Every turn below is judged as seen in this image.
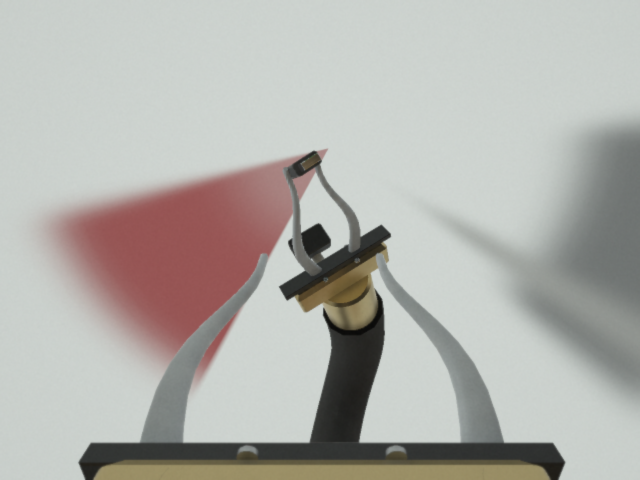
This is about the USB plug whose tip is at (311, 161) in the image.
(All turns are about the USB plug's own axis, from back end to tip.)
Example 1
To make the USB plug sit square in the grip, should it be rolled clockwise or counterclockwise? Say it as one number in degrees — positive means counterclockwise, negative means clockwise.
-3.6
